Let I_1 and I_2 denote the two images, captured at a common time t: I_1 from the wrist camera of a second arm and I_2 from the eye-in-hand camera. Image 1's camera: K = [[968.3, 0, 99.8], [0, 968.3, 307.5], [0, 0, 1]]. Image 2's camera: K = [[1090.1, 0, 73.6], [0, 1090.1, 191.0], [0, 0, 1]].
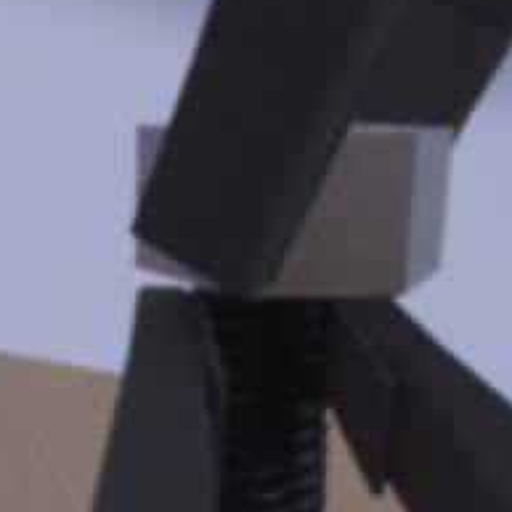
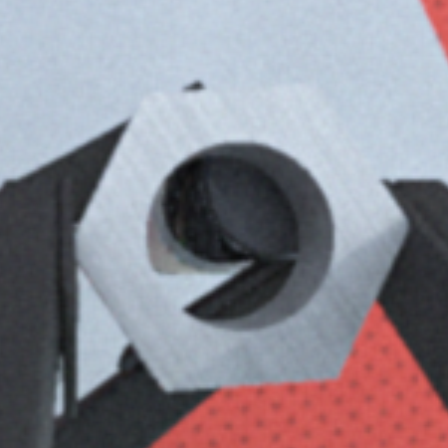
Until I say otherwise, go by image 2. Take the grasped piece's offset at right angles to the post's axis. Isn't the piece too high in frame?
No

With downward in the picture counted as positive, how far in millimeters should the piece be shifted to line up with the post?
-8.4 mm

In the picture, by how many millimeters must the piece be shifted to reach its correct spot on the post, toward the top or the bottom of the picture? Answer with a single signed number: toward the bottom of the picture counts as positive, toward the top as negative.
-8.4 mm

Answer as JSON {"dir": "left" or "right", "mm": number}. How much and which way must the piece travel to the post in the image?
{"dir": "right", "mm": 9.8}
